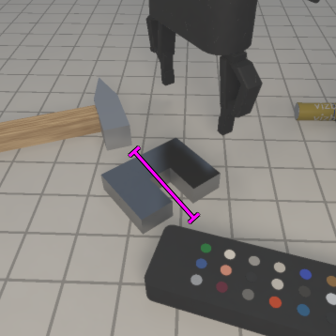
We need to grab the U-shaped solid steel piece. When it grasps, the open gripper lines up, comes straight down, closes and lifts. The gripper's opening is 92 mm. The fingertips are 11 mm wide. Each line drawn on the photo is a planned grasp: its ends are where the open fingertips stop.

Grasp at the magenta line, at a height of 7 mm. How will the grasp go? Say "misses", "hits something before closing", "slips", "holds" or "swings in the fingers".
holds
